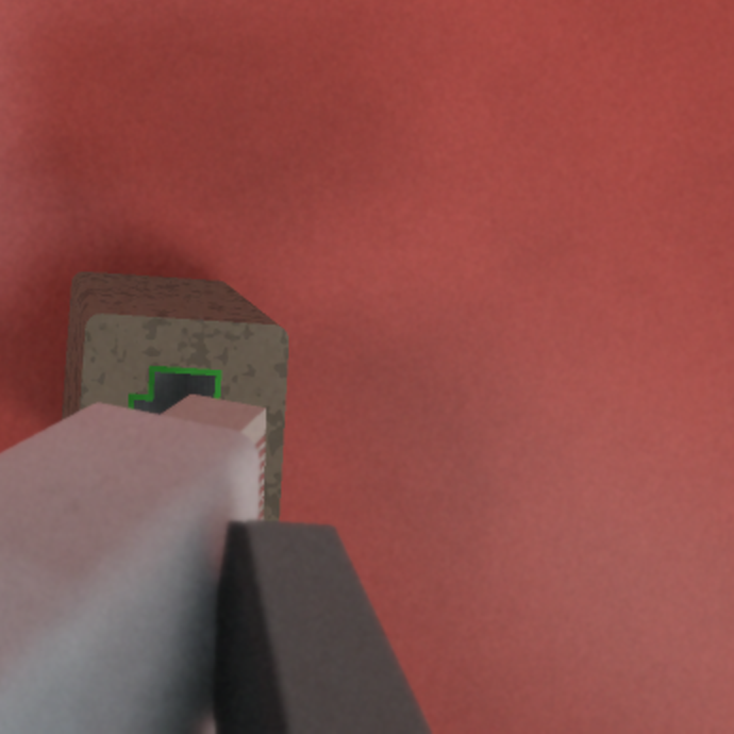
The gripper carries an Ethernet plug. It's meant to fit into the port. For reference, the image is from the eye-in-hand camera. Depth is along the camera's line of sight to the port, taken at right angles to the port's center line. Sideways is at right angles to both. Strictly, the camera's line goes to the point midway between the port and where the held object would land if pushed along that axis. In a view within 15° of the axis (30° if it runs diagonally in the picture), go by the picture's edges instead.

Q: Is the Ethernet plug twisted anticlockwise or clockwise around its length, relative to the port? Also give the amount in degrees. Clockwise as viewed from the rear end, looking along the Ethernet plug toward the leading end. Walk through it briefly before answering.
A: Across its leading end, its midline runs from [177, 458] to [278, 481]
Matched to the port, that would run from [178, 457] to [278, 483]
So it's rolled about 2° anticlockwise
Final answer: 2° anticlockwise

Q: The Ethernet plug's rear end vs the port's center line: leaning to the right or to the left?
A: left

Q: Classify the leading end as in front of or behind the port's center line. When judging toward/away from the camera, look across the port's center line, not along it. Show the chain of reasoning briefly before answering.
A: Leading end at [226, 470], port at [182, 427]
Gap along the axis ≈ 24.8 mm
Pushed straight in, it lands at [173, 380]
Its miss has a component of 44.1 px toward the viewer
Scale that way ≈ 8.77 px/mm
Offset = 44.1 / 8.77 = 5.0 mm
Final answer: in front

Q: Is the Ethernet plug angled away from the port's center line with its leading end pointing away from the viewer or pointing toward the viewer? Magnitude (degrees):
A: 20° away

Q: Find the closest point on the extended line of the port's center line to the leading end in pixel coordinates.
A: [237, 533]

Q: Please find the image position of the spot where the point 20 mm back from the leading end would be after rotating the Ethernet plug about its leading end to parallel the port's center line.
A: [305, 604]
